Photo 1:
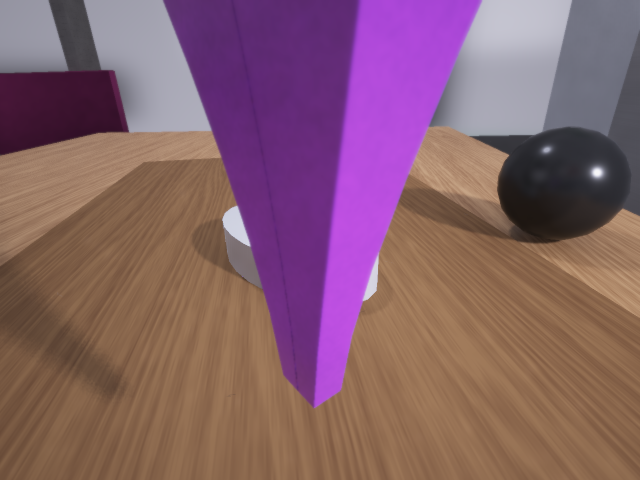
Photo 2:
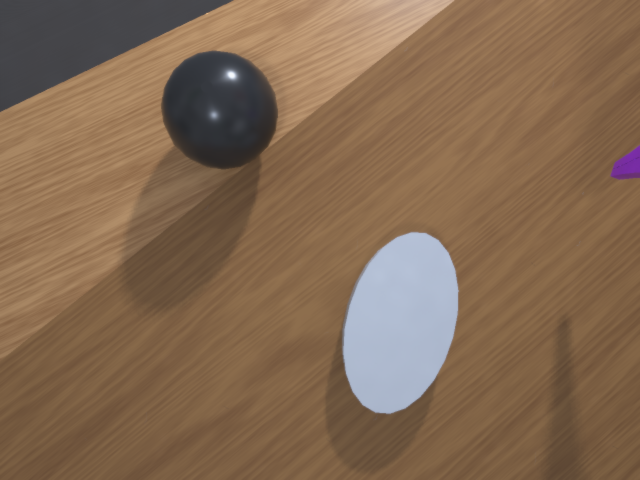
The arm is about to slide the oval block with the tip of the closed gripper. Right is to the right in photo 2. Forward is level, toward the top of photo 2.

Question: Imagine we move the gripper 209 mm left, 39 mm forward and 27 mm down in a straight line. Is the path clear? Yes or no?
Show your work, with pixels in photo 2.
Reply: Path of the gripper's tip: (615, 171) to (206, 116)
Height above the table: 45 mm to 18 mm
After 169 mm, a finger hits the ball at (274, 126).
Answer: No
